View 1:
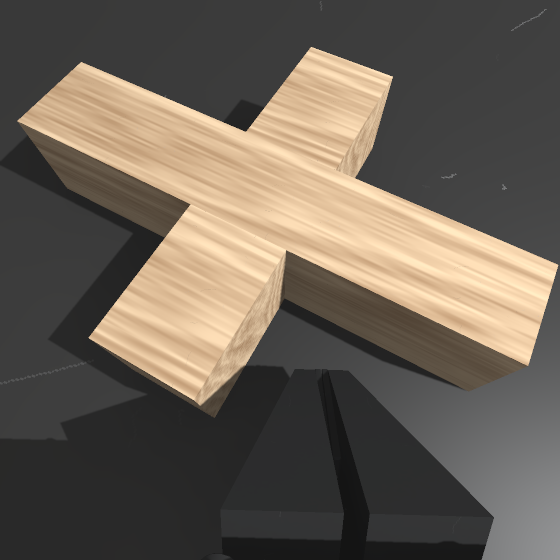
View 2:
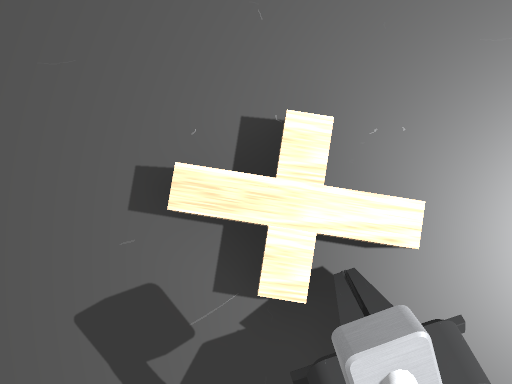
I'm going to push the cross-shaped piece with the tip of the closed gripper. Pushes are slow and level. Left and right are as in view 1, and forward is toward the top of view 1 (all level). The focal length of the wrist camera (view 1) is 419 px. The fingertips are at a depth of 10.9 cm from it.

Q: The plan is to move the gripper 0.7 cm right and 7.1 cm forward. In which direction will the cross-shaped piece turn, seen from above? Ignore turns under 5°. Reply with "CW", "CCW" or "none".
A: CCW

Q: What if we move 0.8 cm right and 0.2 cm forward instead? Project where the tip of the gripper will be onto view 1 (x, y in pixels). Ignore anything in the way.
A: (347, 390)

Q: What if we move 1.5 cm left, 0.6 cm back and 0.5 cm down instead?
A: (260, 423)

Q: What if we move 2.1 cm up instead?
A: (327, 381)
